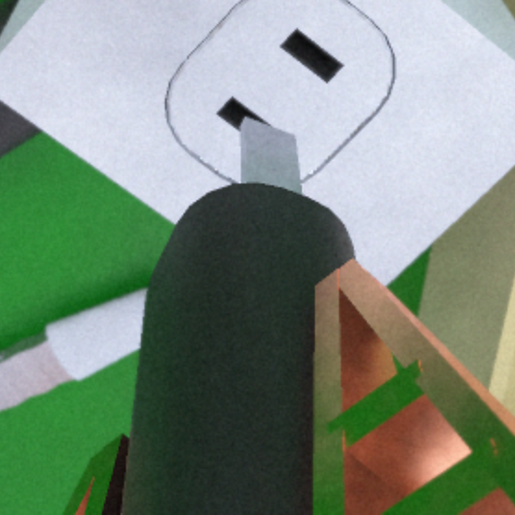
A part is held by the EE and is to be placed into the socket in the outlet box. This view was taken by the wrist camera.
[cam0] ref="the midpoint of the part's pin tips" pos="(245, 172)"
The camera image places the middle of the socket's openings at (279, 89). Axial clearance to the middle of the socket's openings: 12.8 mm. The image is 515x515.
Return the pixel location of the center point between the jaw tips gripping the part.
(235, 377)

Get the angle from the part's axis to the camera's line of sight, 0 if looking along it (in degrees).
37°

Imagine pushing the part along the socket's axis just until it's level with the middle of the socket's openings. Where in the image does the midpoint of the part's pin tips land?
(244, 112)

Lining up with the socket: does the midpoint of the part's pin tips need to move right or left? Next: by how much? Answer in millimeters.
right, 4.7 mm

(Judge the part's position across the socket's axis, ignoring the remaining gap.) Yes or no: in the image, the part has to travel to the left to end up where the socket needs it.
No

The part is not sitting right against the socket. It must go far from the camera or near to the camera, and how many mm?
Near to the camera, by 3.1 mm.

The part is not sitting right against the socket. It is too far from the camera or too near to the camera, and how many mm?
Too far from the camera, by 3.1 mm.

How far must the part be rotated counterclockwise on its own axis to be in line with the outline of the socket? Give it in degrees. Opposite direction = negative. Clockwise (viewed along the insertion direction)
-17

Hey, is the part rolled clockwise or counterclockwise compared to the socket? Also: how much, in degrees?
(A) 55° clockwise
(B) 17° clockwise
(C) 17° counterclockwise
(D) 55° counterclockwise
C

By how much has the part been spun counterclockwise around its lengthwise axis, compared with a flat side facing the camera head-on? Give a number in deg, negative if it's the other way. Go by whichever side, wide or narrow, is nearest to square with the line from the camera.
-25

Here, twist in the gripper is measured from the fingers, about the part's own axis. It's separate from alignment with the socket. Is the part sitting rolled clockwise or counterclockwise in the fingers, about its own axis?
counterclockwise

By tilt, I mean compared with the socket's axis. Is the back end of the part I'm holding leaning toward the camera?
No.

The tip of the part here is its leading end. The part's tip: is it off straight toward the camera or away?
Toward, by 2°.
